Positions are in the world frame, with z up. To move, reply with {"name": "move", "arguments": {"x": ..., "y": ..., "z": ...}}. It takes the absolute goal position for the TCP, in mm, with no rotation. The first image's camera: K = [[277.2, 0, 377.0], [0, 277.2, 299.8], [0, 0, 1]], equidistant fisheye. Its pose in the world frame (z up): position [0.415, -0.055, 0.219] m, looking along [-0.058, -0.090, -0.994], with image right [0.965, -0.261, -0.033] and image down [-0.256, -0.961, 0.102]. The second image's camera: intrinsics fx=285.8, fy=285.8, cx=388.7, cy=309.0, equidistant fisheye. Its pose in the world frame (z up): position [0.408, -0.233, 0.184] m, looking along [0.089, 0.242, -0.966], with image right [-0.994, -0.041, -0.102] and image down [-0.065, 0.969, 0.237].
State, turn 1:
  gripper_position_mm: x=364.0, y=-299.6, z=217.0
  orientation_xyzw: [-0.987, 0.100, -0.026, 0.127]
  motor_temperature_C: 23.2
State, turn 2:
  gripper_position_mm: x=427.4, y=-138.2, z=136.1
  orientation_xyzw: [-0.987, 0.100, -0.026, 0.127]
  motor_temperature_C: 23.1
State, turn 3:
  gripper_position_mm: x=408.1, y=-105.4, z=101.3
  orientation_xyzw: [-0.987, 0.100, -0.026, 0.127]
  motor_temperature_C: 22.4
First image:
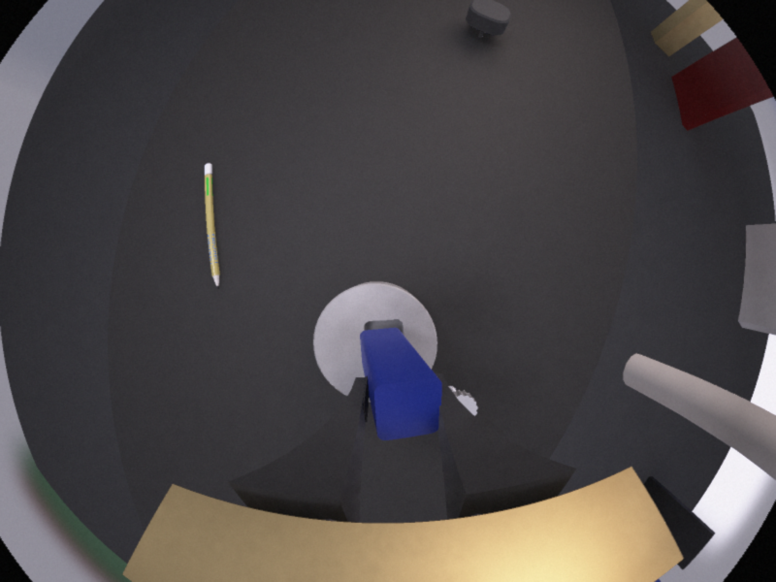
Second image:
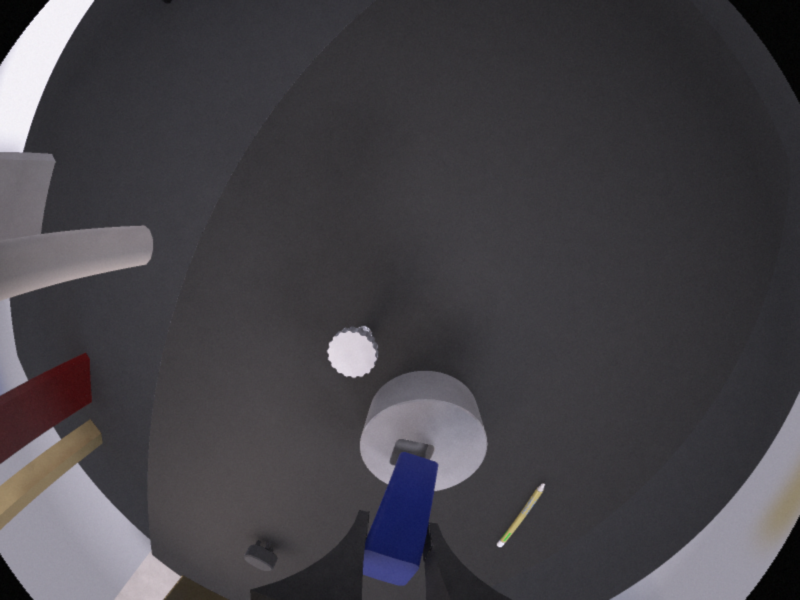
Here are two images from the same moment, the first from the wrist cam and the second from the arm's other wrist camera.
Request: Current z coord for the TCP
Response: 101.3 mm

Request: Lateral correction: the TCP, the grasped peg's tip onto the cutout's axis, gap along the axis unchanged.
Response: {"name": "move", "arguments": {"x": 410.3, "y": -104.2, "z": 101.3}}

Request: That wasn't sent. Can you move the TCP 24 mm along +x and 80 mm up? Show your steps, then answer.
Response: Now at x=408.1, y=-105.4, z=101.3
Move by x=24.0, y=0.0, z=80.0
x: 408.1 + 24.0 = 432.1
y: -105.4 + 0.0 = -105.4
z: 101.3 + 80.0 = 181.3
So: {"name": "move", "arguments": {"x": 432.1, "y": -105.4, "z": 181.3}}

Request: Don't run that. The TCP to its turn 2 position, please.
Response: {"name": "move", "arguments": {"x": 427.4, "y": -138.2, "z": 136.1}}

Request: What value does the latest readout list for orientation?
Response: [-0.987, 0.100, -0.026, 0.127]
